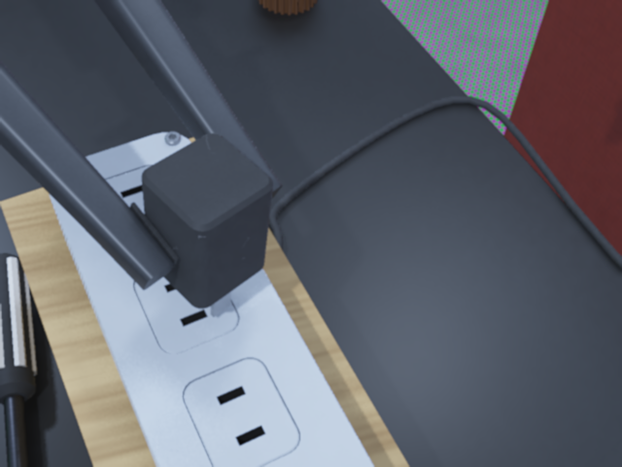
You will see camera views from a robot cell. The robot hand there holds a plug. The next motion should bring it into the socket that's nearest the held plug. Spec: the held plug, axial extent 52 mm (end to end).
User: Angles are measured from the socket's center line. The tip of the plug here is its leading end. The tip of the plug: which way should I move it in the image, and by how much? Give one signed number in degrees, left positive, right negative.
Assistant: -5°
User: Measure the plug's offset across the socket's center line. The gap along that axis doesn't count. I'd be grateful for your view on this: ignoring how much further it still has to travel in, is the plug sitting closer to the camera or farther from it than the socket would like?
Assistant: closer
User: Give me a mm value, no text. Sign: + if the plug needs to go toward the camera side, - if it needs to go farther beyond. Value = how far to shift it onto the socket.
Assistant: -1.4
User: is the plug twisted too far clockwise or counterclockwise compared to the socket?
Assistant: counterclockwise
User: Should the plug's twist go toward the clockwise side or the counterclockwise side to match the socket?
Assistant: clockwise
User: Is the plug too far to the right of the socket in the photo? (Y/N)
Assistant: Y
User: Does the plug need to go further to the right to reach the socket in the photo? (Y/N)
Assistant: N
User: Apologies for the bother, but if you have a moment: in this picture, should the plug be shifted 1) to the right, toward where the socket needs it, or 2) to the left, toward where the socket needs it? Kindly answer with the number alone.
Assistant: 2
